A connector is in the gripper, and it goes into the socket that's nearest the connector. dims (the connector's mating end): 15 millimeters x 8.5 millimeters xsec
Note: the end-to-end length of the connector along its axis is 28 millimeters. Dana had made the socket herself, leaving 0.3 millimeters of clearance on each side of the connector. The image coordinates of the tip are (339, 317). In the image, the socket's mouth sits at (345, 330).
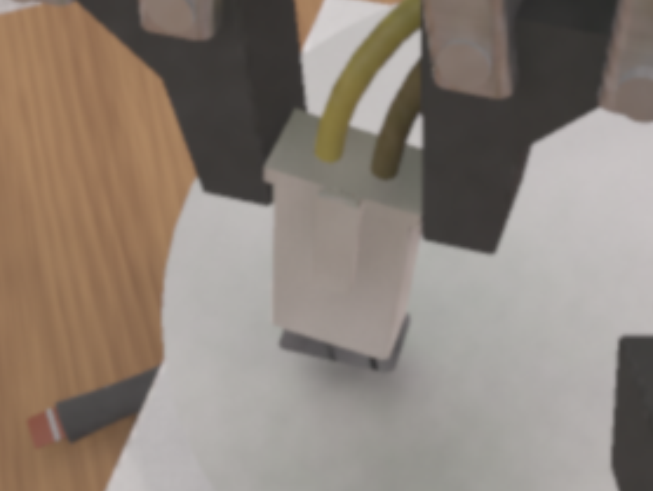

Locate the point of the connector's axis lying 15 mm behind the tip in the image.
(347, 240)

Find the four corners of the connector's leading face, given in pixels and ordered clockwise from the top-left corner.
(293, 273), (407, 309), (387, 362), (268, 325)

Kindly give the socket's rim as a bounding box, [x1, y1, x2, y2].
[276, 288, 413, 374]

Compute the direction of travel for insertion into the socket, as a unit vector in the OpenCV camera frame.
[0.03, 0.49, 0.87]

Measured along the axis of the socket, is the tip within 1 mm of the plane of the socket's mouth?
No

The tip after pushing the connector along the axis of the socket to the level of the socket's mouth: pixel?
(345, 342)

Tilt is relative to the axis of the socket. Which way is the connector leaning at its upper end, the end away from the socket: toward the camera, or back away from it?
Back away from it

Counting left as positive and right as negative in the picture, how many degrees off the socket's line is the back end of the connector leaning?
-11.5°

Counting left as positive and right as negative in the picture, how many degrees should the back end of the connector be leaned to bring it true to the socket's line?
11.5°

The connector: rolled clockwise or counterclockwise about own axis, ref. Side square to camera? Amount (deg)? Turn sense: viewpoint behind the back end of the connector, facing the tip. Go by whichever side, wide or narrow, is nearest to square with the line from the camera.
13.9° clockwise

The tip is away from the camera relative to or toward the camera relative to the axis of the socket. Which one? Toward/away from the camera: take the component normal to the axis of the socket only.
Toward

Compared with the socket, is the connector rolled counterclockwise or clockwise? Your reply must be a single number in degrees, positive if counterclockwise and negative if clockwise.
-0.8
